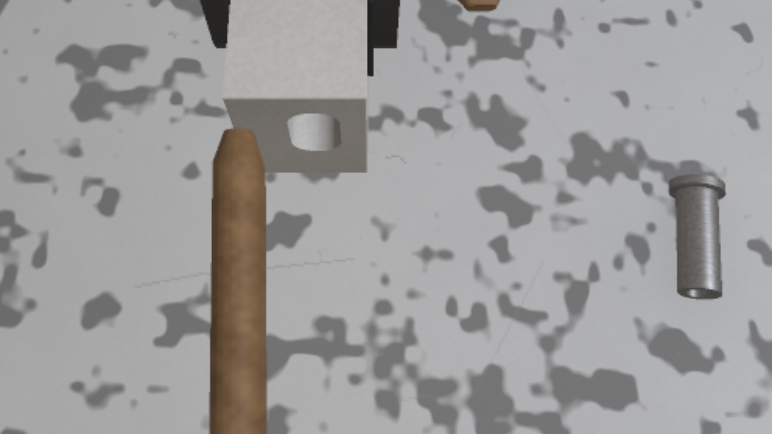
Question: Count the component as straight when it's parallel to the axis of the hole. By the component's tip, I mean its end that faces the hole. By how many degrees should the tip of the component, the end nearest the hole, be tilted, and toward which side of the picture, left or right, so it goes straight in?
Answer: 3° to the right
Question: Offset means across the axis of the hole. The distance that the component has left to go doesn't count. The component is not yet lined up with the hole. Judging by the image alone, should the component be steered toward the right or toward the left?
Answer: Toward the right
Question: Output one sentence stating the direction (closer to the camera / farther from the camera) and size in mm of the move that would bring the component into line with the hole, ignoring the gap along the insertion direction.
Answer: Move it 9.2 mm farther from the camera.
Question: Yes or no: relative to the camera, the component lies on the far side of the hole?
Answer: No
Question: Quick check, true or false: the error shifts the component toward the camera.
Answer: True
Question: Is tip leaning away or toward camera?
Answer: toward
